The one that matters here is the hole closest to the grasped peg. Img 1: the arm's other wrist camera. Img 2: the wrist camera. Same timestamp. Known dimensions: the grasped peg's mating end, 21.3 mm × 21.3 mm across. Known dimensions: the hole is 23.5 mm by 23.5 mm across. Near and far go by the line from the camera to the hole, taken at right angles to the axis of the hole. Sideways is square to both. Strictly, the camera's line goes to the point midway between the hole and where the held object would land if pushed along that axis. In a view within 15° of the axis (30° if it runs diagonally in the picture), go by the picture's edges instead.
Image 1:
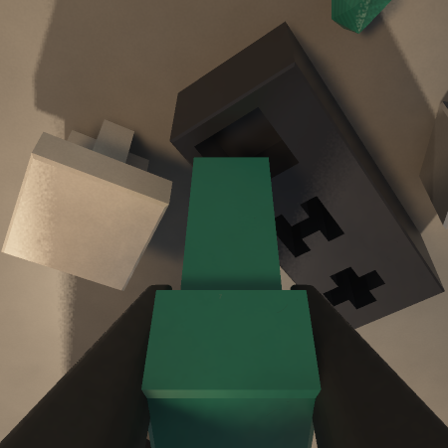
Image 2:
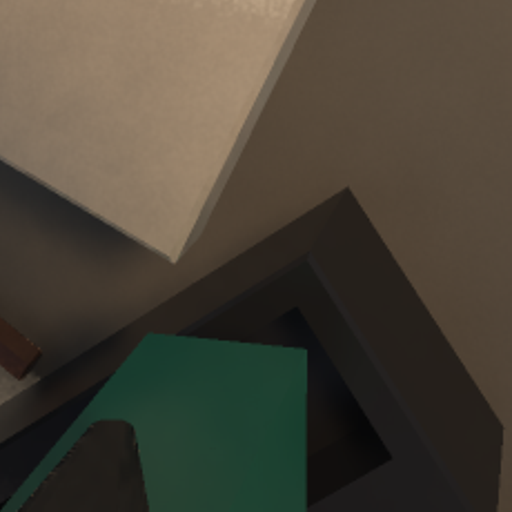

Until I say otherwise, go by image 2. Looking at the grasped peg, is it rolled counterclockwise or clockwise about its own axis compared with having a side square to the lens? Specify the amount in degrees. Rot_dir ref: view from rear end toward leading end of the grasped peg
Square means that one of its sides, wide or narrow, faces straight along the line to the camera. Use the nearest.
28.3° counterclockwise
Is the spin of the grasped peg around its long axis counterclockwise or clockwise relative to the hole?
Clockwise
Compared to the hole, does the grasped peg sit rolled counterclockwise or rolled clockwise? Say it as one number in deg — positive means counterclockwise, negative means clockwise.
-34.8
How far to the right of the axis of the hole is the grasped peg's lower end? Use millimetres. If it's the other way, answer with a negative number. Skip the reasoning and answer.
-5.7
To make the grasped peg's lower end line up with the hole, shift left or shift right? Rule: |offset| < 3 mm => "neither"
Right
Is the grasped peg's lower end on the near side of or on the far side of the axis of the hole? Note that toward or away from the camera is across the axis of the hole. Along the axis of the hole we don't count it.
Near side
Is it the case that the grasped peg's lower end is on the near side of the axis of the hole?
Yes
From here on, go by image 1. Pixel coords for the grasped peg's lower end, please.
[231, 187]
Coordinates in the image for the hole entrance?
[247, 154]
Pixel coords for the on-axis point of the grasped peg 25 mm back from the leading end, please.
[231, 243]
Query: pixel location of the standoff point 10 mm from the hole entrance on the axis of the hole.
[248, 172]
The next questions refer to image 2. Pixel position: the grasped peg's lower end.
[225, 423]
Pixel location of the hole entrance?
[275, 422]
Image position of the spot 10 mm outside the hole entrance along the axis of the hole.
[258, 457]
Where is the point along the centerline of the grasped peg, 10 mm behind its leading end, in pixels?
[204, 460]
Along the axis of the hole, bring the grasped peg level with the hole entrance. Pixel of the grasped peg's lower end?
[247, 383]
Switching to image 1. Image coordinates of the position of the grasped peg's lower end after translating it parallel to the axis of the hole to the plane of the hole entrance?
[231, 165]
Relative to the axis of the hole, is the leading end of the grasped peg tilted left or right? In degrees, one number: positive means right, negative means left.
0.0
